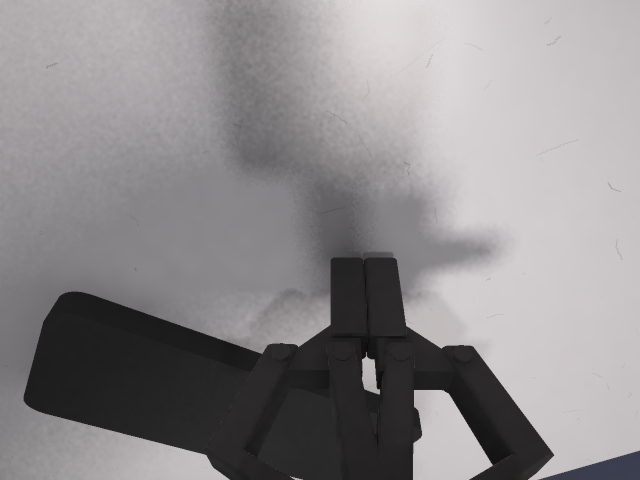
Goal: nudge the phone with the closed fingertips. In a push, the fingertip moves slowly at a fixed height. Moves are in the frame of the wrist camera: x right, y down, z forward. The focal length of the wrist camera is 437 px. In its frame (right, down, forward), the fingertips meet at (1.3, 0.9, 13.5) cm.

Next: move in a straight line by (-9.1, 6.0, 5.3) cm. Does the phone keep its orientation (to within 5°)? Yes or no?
No

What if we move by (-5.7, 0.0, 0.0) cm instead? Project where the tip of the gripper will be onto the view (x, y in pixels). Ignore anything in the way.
(178, 270)
